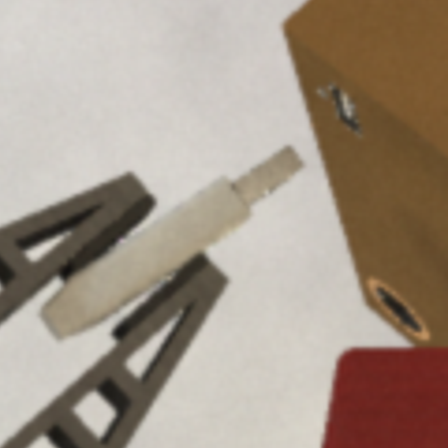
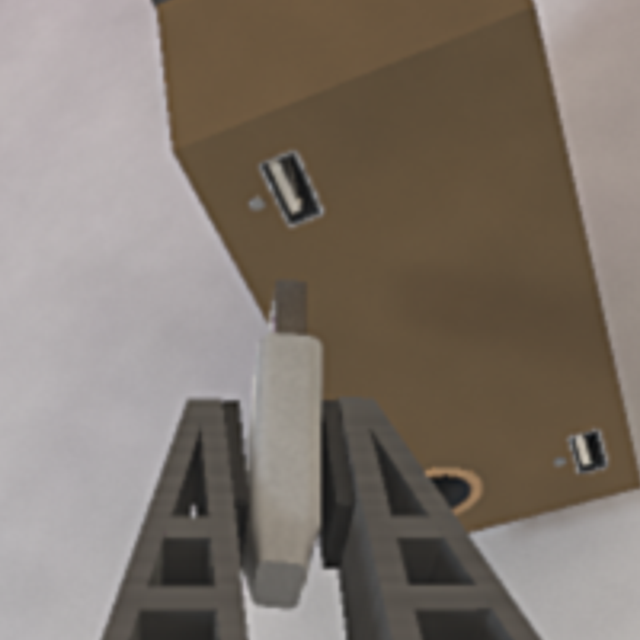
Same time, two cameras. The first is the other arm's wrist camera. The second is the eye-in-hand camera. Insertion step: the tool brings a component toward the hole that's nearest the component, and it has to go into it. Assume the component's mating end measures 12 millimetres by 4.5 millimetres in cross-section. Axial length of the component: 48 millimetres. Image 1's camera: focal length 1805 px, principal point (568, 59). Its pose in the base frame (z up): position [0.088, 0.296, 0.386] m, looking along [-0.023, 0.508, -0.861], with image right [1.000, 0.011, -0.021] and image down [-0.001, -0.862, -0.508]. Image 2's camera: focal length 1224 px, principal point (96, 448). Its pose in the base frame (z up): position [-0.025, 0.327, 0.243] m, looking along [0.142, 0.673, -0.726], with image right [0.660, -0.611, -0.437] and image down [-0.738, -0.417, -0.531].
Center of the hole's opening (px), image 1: (346, 109)
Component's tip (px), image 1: (290, 161)
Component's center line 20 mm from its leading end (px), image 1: (193, 227)
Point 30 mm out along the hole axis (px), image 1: (212, 235)
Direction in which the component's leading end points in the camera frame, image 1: [0.74, -0.52, 0.42]
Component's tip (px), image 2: (287, 310)
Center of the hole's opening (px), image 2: (292, 189)
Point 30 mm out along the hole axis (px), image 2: (323, 350)
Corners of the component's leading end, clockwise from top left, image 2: (275, 277), (308, 280), (297, 340), (267, 338)
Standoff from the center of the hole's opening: 9.3 mm
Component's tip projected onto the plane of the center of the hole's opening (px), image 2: (279, 264)
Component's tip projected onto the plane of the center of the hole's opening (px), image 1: (329, 125)
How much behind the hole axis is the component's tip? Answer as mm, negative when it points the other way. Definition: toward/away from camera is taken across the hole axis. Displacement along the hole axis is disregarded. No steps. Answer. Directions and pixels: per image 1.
14.5
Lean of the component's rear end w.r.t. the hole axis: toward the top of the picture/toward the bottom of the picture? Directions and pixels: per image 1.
Up
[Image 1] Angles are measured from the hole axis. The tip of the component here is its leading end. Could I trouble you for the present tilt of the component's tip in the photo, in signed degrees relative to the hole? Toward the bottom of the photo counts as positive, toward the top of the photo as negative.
+9°
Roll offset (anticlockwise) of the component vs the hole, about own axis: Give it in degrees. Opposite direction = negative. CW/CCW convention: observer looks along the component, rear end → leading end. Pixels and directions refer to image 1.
-25
